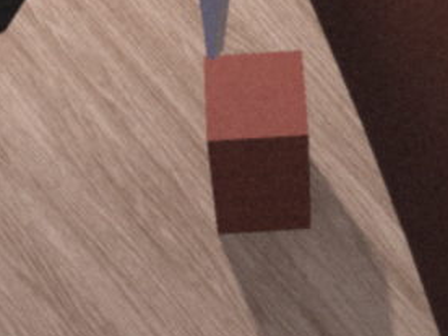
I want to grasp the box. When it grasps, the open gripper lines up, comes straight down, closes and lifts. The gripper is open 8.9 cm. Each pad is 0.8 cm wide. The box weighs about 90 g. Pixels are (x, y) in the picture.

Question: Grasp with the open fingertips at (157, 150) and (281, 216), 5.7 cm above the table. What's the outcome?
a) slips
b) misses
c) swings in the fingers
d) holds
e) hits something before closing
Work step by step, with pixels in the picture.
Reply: Way in: clear.
The fingers overlap it by 4.1 cm from their tips.
They meet a corner or a slope.
That's too steep for friction to hold.
Answer: a
